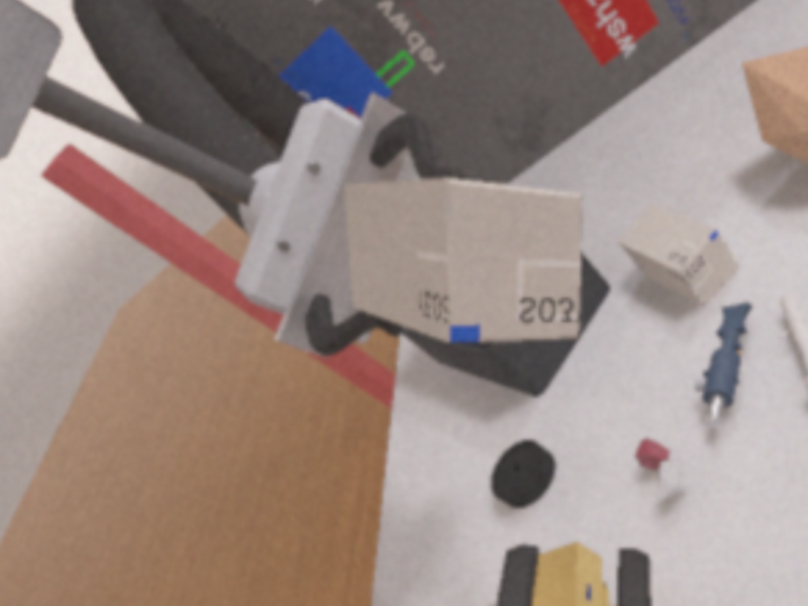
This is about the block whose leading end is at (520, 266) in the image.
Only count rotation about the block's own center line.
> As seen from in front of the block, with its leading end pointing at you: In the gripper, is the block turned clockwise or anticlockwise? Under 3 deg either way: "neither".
anticlockwise
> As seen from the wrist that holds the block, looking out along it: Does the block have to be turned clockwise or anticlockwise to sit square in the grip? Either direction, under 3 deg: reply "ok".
anticlockwise
